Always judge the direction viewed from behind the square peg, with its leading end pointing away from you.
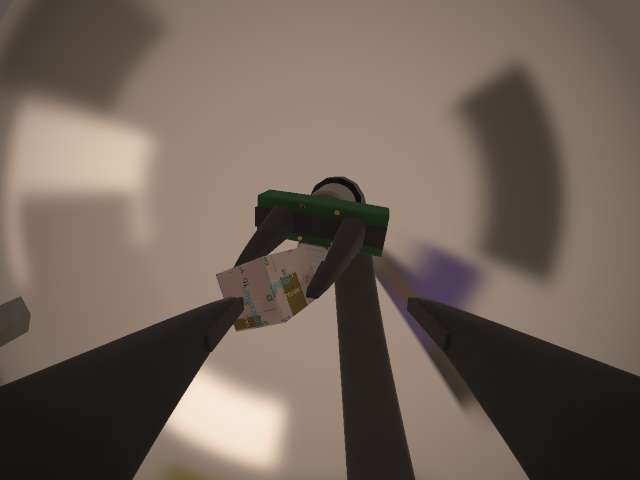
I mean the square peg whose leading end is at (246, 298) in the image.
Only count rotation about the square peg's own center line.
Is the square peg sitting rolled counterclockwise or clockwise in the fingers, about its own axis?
clockwise
